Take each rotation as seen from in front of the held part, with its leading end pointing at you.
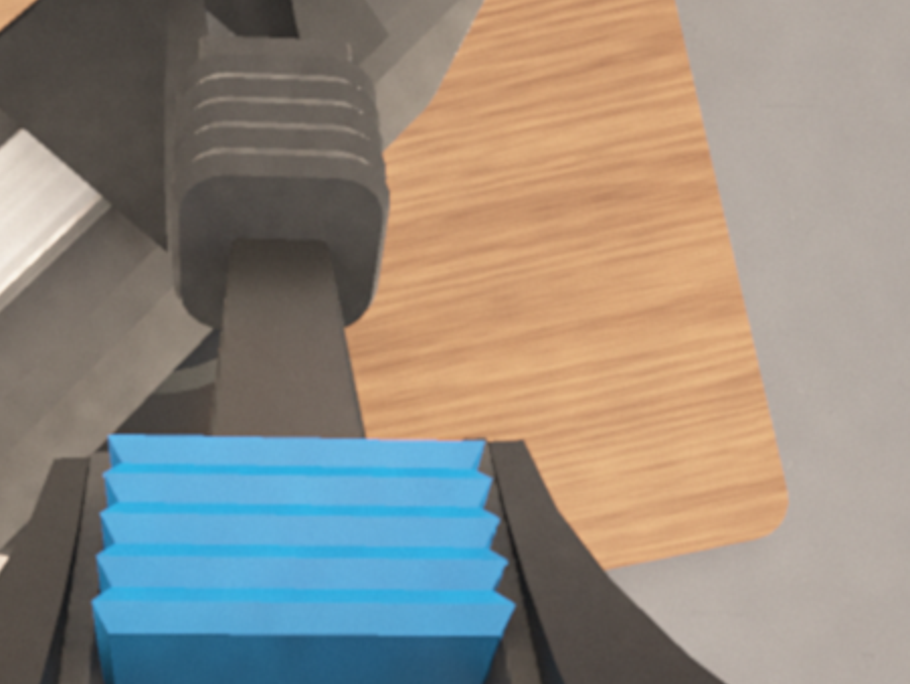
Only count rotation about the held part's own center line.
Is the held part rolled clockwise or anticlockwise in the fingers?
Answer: Anticlockwise

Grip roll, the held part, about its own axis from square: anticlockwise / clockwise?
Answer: Anticlockwise
